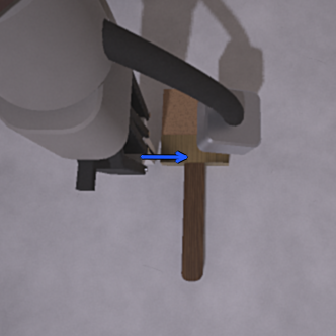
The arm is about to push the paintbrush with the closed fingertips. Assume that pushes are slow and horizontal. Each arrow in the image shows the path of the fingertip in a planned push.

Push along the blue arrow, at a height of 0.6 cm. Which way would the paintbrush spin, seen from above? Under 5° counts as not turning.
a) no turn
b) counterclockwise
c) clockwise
a
